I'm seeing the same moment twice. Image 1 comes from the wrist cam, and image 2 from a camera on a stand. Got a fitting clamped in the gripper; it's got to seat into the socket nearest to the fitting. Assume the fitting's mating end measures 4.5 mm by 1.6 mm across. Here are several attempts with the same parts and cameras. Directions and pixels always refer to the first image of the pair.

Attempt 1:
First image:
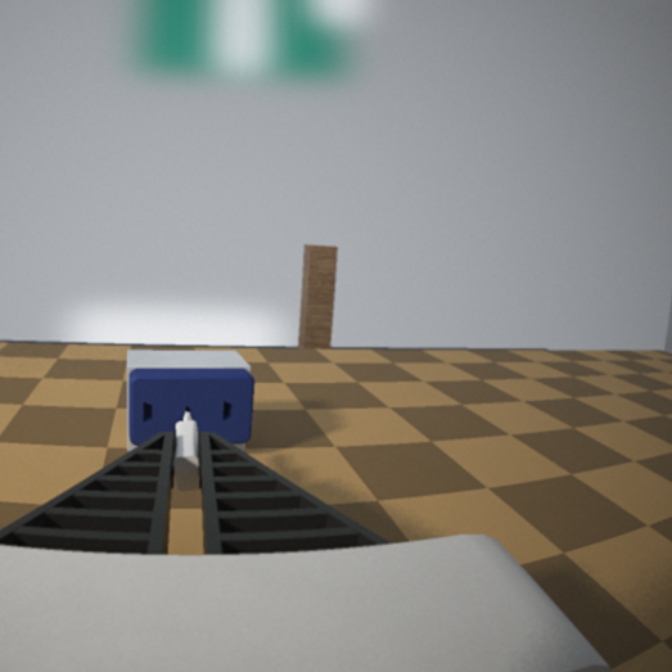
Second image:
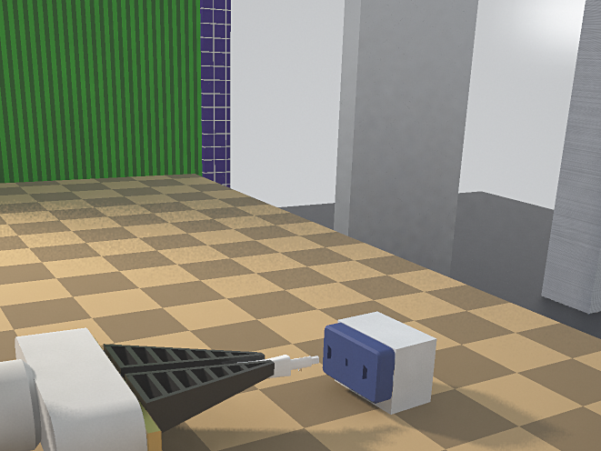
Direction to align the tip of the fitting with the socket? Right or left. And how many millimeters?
right, 1 mm

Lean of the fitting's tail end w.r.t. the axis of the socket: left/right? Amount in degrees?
left, 7.0 deg

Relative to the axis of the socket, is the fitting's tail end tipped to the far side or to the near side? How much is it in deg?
near side, 2.7 deg

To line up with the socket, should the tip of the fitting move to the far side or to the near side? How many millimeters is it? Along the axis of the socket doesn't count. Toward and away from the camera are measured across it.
far side, 5 mm

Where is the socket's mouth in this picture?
(188, 411)

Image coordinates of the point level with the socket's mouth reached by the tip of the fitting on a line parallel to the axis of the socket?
(182, 401)

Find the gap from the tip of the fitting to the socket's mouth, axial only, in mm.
18 mm

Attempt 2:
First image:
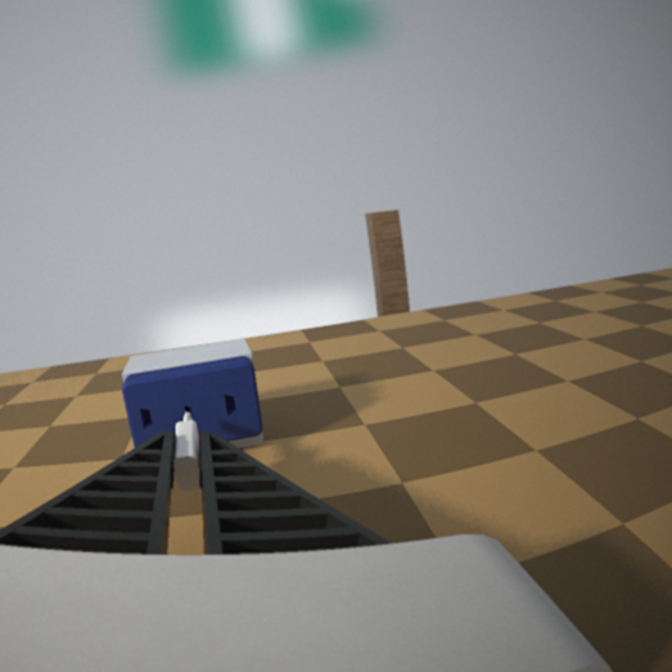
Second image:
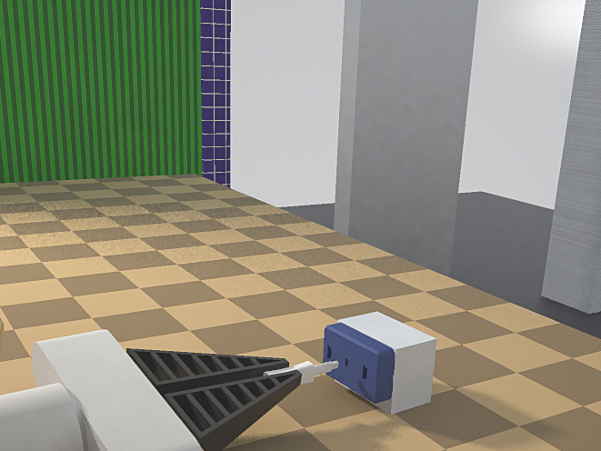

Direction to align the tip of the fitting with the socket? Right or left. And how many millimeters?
0 mm

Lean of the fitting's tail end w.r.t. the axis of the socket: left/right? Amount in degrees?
0.0 deg

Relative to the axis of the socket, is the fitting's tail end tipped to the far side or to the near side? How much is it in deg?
far side, 0.1 deg

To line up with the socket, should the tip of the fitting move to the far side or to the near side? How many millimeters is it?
0 mm

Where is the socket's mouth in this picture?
(188, 411)

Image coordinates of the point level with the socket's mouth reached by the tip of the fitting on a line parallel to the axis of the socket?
(188, 411)

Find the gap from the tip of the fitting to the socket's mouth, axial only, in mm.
7 mm

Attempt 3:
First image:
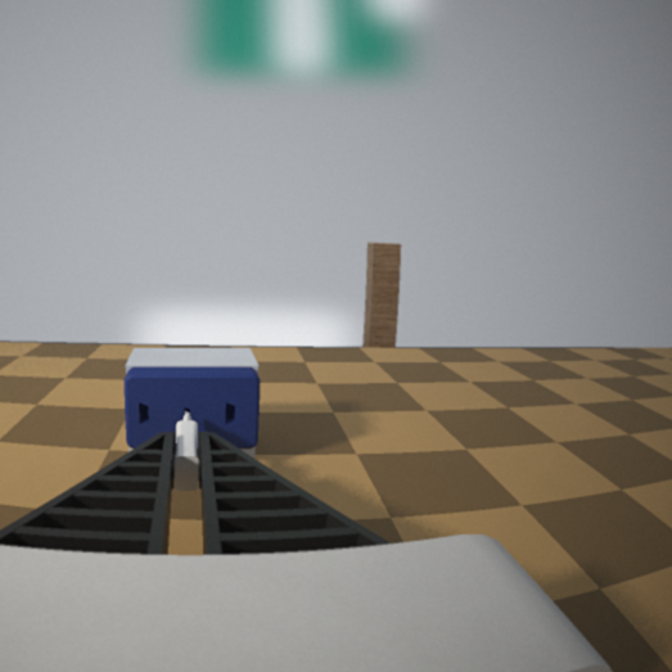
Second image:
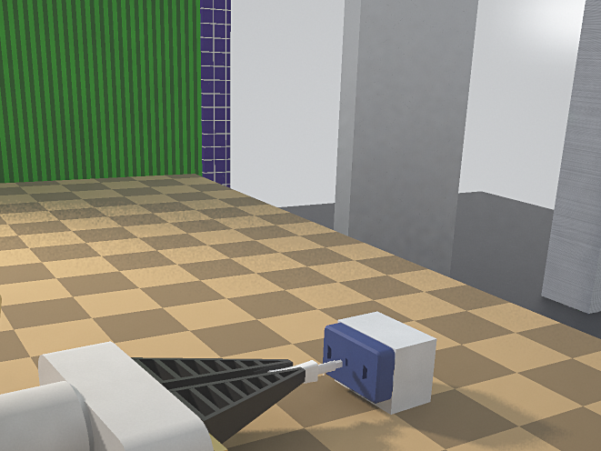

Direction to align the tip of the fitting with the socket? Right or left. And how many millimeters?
0 mm

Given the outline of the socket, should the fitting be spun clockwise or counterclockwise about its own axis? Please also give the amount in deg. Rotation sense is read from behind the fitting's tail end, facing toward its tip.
0.0 deg

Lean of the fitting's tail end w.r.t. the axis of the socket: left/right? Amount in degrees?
0.0 deg

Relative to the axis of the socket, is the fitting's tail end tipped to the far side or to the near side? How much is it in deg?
0.0 deg

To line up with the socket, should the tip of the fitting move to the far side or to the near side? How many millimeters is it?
0 mm

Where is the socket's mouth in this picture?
(187, 413)

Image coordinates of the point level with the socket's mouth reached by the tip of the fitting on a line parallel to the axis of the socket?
(187, 413)

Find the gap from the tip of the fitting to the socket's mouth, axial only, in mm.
4 mm

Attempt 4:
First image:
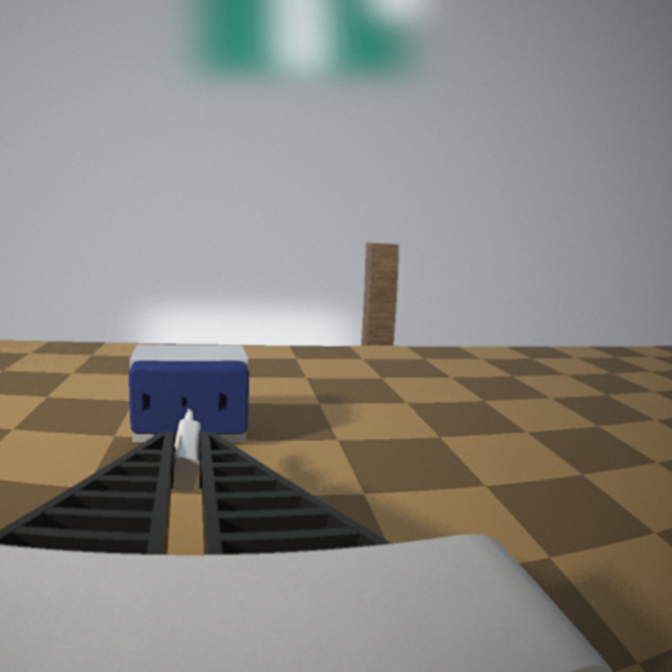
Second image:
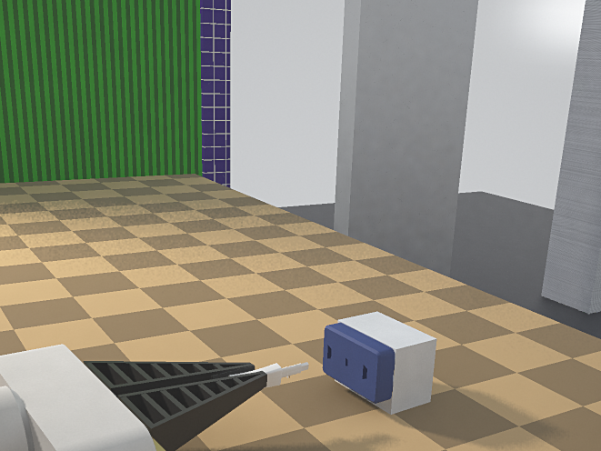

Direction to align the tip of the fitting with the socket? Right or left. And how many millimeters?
left, 2 mm

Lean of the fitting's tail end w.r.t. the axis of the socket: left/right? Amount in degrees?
left, 1.3 deg

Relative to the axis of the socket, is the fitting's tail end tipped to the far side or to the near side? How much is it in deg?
far side, 1.6 deg

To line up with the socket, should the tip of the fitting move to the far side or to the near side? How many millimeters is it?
far side, 5 mm

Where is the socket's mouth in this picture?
(184, 402)

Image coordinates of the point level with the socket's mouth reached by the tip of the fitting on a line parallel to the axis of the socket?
(189, 391)

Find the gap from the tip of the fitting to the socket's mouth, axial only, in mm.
28 mm

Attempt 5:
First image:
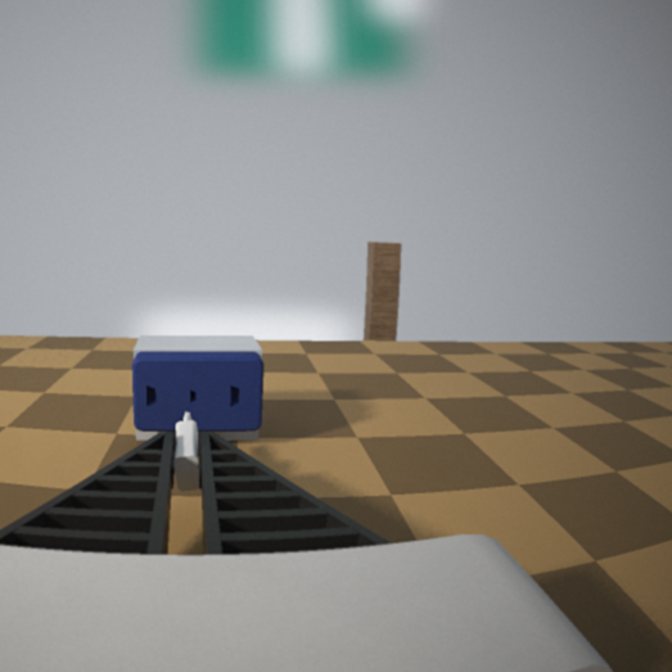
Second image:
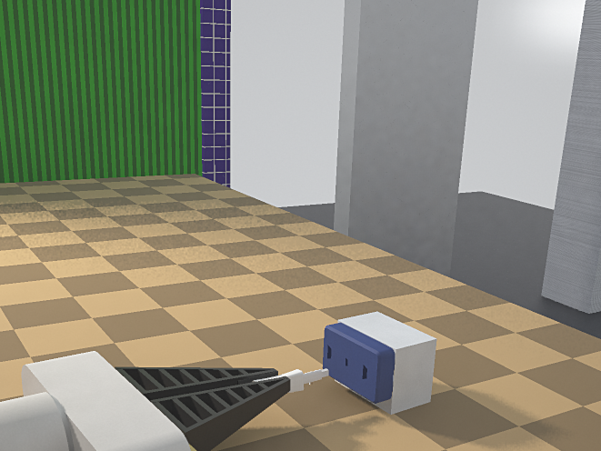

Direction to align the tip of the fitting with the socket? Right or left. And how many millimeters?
right, 2 mm

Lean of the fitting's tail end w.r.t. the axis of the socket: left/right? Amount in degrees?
0.0 deg

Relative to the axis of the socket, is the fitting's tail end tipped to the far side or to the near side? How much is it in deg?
0.0 deg

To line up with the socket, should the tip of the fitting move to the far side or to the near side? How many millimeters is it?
near side, 4 mm

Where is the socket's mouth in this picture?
(193, 396)

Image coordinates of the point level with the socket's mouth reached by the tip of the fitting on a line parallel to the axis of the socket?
(188, 406)

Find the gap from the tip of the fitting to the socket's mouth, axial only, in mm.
12 mm
